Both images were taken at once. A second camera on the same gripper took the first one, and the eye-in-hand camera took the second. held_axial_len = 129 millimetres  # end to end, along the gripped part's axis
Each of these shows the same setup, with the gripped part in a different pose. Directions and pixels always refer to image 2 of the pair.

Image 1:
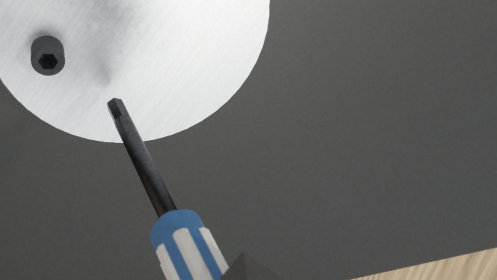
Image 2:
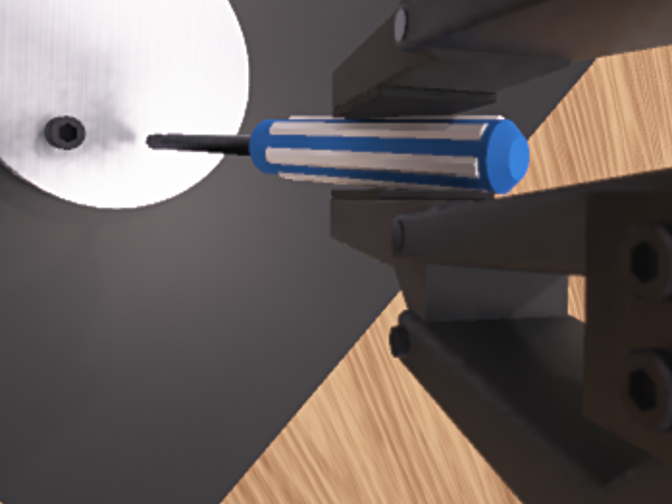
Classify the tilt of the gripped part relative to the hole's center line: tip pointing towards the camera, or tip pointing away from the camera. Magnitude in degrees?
13° towards
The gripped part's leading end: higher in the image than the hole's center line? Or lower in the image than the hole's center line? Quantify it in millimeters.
1.8 mm lower
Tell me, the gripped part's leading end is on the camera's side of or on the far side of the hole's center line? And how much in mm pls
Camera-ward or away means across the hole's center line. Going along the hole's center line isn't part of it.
24.9 mm to the far side

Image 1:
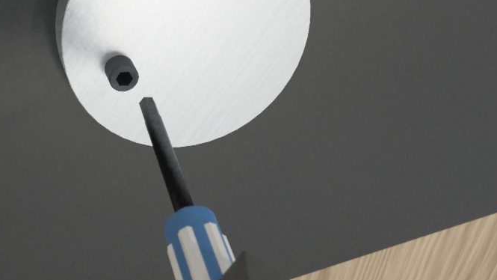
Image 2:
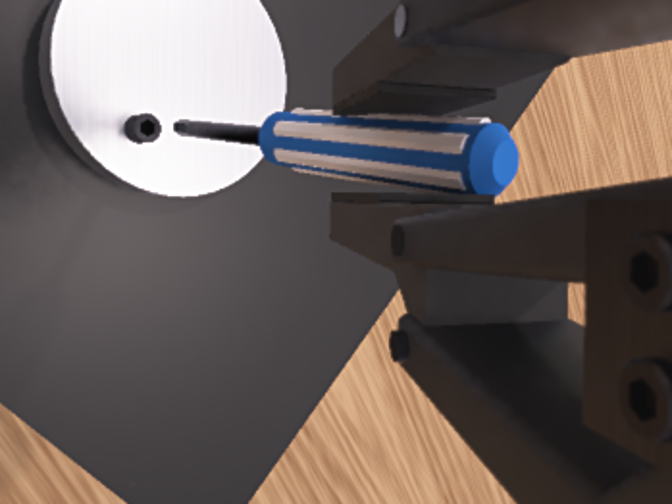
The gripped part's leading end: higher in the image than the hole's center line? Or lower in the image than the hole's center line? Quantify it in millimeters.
1.2 mm lower
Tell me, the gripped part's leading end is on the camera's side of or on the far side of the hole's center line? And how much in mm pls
5.9 mm to the far side

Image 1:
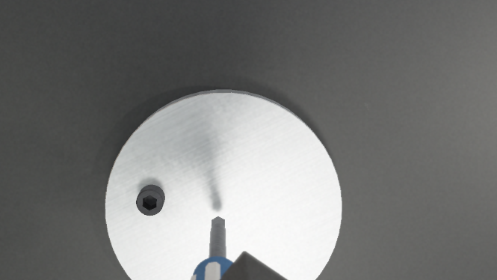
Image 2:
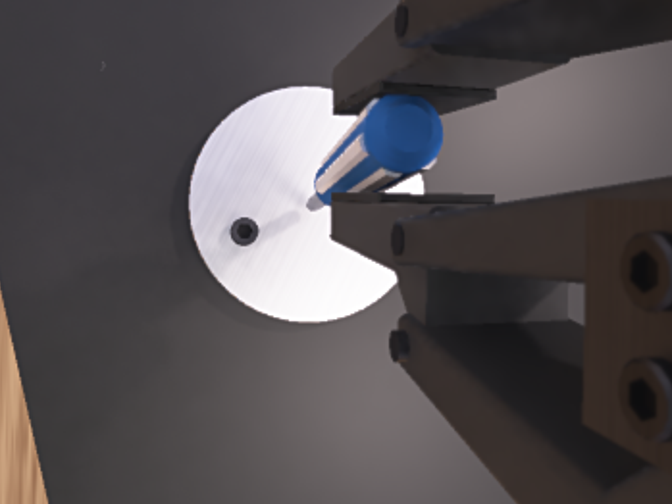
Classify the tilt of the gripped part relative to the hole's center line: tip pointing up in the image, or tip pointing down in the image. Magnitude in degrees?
0°
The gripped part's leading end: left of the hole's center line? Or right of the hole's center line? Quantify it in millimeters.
25.0 mm right
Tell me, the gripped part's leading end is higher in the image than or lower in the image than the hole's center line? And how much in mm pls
10.0 mm higher

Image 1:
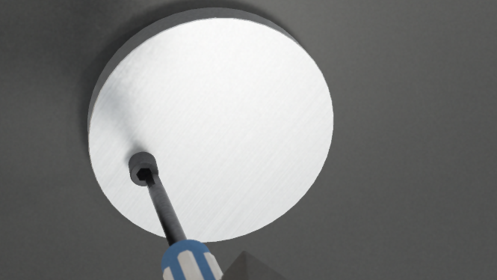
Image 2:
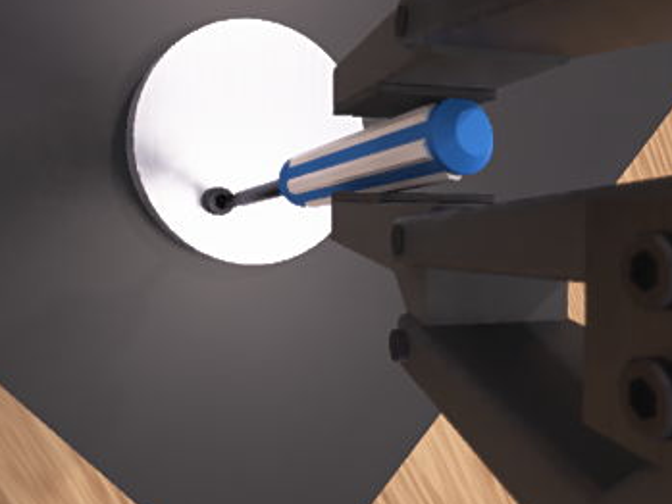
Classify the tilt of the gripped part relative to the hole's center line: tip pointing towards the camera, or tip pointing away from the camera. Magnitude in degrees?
1° away
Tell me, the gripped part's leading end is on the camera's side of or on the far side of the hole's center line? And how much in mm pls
3.2 mm to the far side

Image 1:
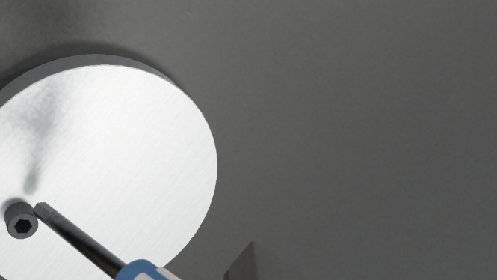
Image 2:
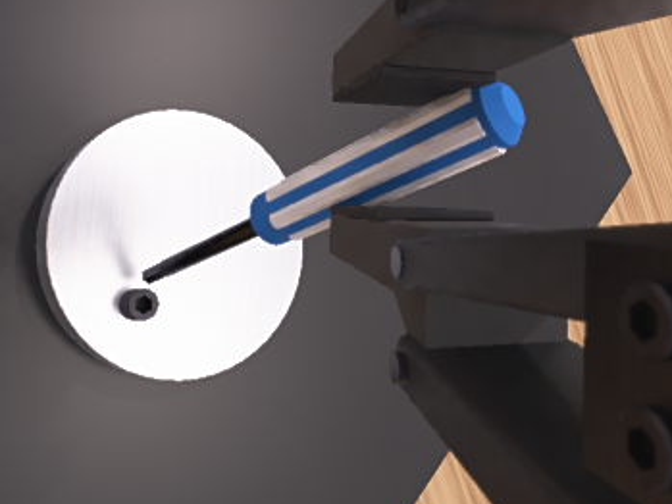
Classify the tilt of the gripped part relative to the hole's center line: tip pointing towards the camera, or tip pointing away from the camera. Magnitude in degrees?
12° towards
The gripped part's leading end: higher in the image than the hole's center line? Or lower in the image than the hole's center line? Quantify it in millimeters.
8.6 mm higher
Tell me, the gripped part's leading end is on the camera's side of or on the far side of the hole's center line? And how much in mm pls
1.0 mm to the far side

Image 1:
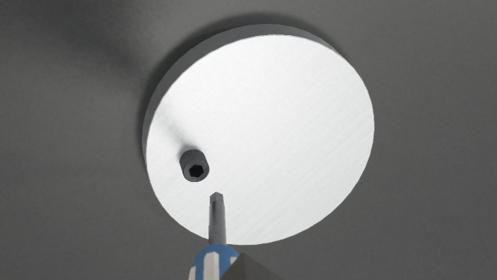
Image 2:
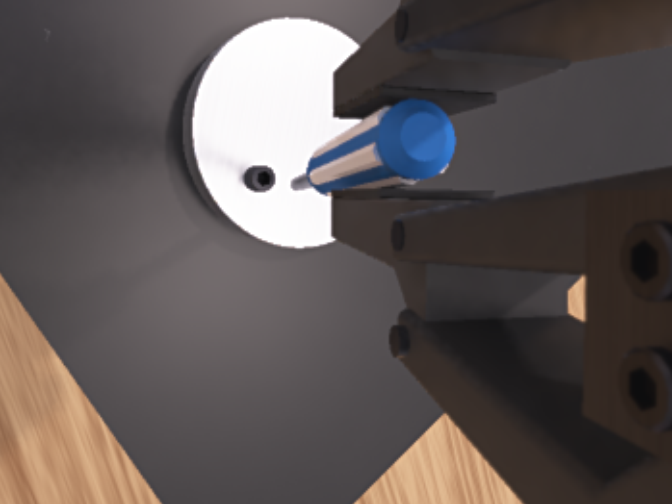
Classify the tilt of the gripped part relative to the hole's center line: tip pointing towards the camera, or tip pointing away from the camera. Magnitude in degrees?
17° away
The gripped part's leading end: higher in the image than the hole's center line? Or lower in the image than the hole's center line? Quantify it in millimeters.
2.4 mm lower
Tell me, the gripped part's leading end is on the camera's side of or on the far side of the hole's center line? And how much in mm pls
9.1 mm to the far side
